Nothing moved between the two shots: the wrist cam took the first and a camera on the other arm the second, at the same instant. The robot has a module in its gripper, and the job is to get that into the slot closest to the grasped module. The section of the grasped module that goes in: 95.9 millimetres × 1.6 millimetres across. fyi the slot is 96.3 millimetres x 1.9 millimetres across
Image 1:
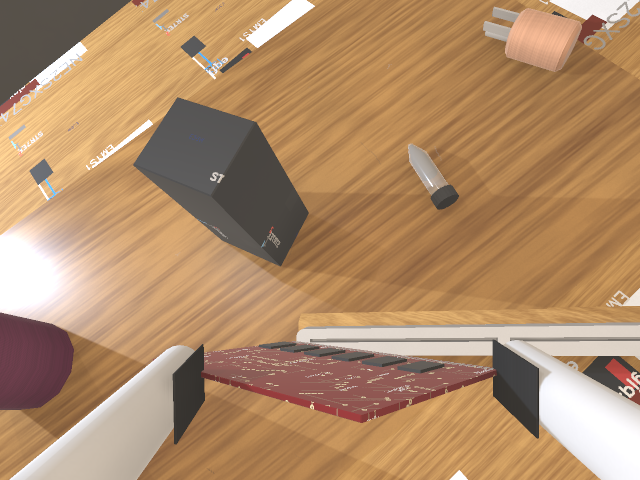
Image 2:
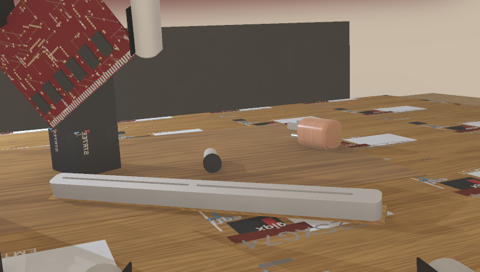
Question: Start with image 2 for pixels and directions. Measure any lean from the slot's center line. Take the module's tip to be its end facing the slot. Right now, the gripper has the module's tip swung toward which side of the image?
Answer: Right
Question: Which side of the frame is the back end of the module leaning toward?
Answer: Left
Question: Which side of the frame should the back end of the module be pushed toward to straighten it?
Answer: Right
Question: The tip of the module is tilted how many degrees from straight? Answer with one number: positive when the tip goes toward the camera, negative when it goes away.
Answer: +22.8°
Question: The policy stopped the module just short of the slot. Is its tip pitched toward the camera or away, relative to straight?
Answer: Its tip is pitched toward the camera.
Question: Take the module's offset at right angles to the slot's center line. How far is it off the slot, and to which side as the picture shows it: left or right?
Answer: 2.5 mm to the left
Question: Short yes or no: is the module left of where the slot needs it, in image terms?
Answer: Yes
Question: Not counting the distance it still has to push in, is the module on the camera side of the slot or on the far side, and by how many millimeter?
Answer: On the far side, 6.6 mm.
